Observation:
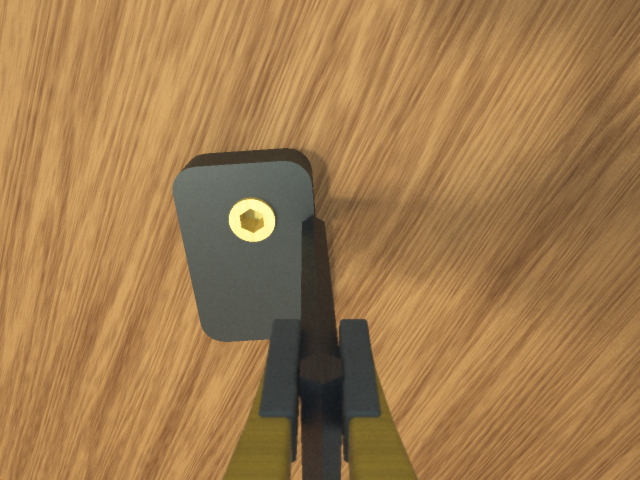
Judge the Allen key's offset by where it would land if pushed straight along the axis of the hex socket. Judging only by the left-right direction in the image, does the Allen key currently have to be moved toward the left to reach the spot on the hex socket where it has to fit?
Yes
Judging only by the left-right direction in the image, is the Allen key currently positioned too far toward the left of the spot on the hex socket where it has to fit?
No
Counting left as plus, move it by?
21.4 mm
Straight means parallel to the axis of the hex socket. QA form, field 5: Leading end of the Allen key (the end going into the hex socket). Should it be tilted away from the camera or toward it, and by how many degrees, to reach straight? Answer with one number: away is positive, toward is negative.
-2°
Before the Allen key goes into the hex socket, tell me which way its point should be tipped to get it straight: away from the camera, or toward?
Toward
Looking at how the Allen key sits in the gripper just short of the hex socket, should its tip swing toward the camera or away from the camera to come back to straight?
Its tip should swing 2° toward the camera.
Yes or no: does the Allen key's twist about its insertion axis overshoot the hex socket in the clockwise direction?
Yes
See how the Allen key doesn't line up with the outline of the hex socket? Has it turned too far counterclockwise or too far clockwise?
clockwise
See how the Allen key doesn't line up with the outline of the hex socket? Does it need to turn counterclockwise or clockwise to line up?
counterclockwise
